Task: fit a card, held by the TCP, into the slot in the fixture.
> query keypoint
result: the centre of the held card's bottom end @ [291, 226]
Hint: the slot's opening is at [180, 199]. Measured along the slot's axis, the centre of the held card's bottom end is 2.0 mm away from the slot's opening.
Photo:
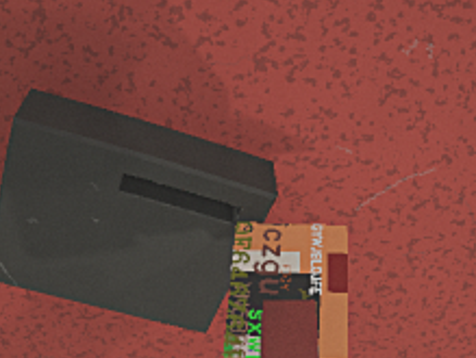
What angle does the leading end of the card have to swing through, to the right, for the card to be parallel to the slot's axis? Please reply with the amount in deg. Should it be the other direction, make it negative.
-7
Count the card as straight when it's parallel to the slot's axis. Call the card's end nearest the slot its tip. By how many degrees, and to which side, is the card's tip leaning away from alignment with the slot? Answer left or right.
7 degrees, right
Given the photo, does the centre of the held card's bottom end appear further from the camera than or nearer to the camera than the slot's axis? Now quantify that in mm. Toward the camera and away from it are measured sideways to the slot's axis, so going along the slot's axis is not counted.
7 mm further
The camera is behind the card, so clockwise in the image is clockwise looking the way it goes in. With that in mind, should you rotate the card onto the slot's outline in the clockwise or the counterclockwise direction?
Rotate it in the clockwise direction.
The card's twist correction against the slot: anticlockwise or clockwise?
The twist correction is clockwise.
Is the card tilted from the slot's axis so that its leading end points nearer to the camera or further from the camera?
nearer
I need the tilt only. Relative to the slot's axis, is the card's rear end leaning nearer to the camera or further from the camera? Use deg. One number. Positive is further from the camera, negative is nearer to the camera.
17
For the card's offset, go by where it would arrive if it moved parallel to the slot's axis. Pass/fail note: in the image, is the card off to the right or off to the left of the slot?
Off to the right
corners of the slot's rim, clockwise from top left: [123, 174], [241, 208], [233, 224], [118, 190]
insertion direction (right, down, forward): [-0.10, -0.71, 0.70]
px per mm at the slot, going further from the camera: 3.9
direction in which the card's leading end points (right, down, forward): [0.04, -0.88, 0.47]
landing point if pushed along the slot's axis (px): [290, 220]
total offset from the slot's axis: 25 mm
